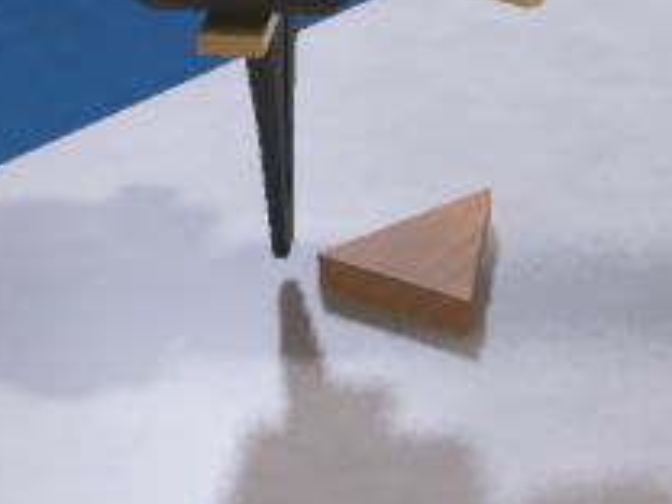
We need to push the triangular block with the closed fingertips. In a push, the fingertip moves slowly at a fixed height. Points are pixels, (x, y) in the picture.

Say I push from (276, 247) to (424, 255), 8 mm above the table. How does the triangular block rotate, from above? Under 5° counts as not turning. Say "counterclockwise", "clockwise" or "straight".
counterclockwise
